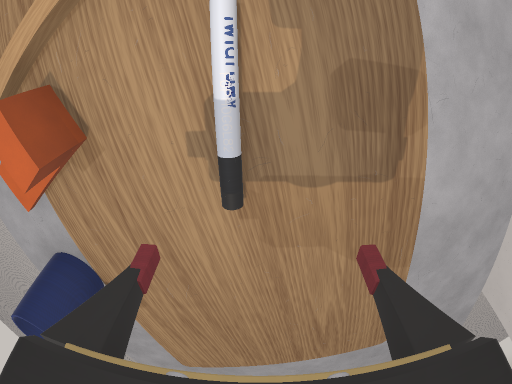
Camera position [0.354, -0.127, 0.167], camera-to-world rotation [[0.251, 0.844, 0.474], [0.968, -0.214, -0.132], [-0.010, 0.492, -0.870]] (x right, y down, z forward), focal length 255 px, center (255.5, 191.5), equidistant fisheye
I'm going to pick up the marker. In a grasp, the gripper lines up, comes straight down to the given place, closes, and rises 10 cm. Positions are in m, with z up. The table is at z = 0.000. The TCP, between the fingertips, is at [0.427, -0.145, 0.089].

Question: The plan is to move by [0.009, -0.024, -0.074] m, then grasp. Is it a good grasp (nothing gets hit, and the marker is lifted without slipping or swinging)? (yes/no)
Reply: no

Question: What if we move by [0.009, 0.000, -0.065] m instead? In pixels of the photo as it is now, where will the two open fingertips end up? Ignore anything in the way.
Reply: [195, 194] and [327, 194]

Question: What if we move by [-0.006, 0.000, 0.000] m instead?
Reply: [152, 241] and [357, 242]

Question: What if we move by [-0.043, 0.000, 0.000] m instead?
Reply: [113, 166] and [354, 164]

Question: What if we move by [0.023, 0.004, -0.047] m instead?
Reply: [203, 226] and [342, 226]
